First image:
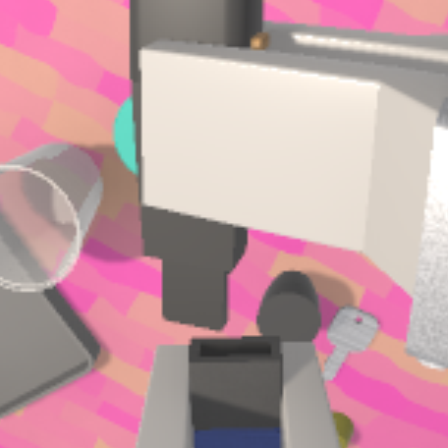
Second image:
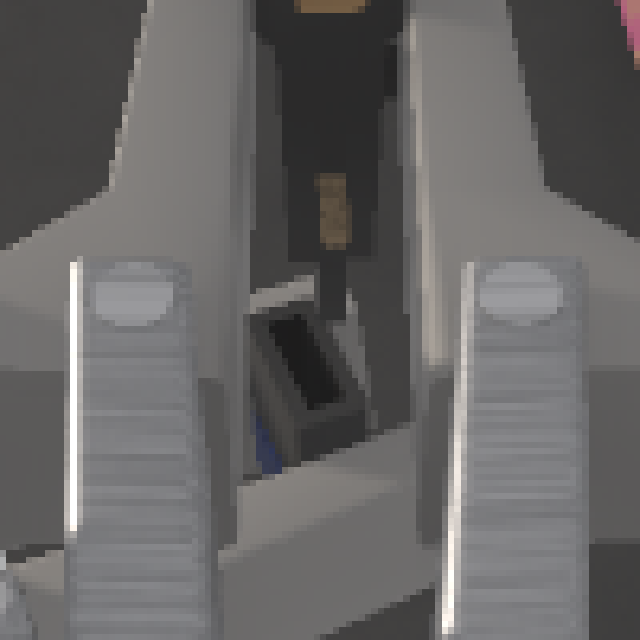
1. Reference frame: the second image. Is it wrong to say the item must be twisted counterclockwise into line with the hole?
No
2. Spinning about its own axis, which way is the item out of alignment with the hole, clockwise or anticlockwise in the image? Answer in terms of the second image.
It's out clockwise.
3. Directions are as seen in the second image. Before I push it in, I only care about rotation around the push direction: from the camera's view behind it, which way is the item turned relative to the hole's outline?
Clockwise
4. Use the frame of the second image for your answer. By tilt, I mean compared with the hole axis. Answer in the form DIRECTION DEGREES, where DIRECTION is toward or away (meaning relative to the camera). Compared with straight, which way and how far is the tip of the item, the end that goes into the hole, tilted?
away 2
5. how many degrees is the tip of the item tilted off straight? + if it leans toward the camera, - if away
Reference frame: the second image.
-2°
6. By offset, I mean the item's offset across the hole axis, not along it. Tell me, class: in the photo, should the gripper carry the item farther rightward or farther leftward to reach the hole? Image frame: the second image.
It should carry it farther leftward.
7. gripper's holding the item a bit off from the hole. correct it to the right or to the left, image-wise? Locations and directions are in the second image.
to the left
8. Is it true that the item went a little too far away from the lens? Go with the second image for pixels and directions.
Yes
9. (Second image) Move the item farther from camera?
No
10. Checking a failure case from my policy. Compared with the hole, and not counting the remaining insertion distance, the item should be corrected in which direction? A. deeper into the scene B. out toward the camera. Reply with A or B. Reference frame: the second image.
B
